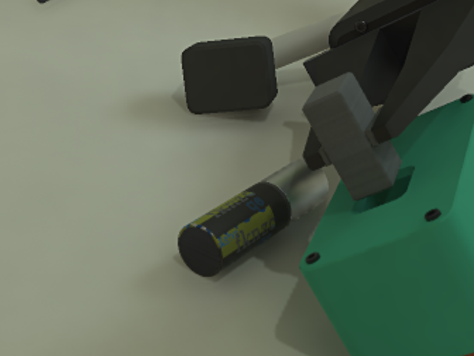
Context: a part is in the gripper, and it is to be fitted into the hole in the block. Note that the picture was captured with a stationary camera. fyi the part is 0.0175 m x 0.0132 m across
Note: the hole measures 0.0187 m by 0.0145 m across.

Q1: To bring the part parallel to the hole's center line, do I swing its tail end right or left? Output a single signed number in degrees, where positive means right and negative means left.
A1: 0

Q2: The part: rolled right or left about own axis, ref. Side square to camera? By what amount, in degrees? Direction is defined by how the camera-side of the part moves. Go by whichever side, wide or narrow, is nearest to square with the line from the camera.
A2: Left, 22°
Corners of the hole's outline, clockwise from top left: (367, 184), (409, 168), (399, 195), (355, 212)
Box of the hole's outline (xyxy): [355, 168, 409, 212]
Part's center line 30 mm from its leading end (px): (330, 96)
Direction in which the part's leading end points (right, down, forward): [0.50, 0.85, 0.14]
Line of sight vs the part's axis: 72°
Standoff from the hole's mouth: 2.4 mm
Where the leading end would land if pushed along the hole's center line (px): (383, 189)
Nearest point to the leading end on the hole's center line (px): (379, 183)
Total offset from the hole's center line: 0.1 mm
